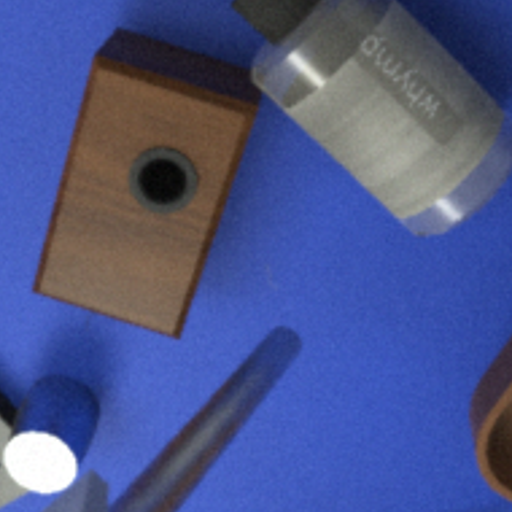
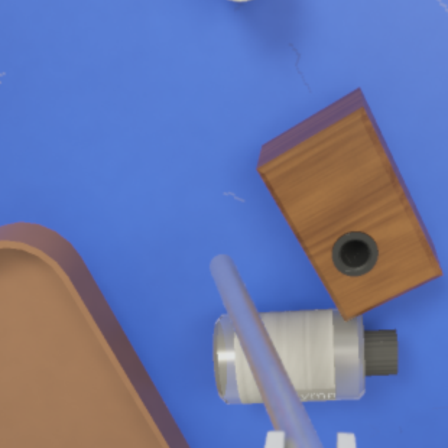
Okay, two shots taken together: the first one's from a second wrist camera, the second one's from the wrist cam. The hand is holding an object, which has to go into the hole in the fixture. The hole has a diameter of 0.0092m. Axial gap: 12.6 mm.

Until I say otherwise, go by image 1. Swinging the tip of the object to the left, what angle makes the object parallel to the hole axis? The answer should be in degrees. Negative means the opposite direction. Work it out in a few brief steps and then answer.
Tip at (283, 344)
50 mm back along its center line: (211, 430)
If it were straight, that would be at (269, 491)
The difference has a component of 71.3 px to the left
At about 6.03 px/mm, that's 71.3 / 6.03 = 11.8 mm
Its tail end leans asin(11.8 / 50) = 14° that way, so its tip points to the right
Final answer: 14

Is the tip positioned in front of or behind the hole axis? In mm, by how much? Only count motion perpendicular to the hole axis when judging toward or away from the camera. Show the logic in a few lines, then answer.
Image 1: tip at (283, 344), hole at (162, 181)
Image 2: tip at (222, 266), hole at (355, 255)
Let g be the gap along the axis, d the offset away from image 1's camera, and s the offset to the right in image 1
s ≈ 32.0 mm
In image 1 it looks 21.3 mm out along the axis: 0.38 g + 0.91 d - 0.18 s = 21.3
In image 2 it looks -0.8 mm out along the axis: 0.39 g - 0.81 d + 0.44 s = -0.8
Solving: g = 12.6 mm, d = 24.5 mm
Final answer: behind, 24.5 mm

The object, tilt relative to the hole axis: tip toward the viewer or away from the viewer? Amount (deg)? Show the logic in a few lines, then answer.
Tip at (283, 344)
50 mm back along its center line: (211, 430)
If it were straight, that would be at (269, 491)
The difference has a component of 39.3 px toward the viewer
At about 4.87 px/mm, that's 39.3 / 4.87 = 8.1 mm
Its tail end leans asin(8.1 / 50) = 9° that way, so its tip points away from the viewer
Final answer: away, 9°
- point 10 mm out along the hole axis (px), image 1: (155, 199)
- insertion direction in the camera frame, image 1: [0.10, -0.43, 0.90]
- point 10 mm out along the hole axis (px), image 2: (356, 268)
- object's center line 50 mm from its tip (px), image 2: (257, 346)
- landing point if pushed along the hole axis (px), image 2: (226, 249)
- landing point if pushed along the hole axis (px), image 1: (286, 315)

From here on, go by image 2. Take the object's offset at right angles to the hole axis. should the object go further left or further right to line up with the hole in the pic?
further right
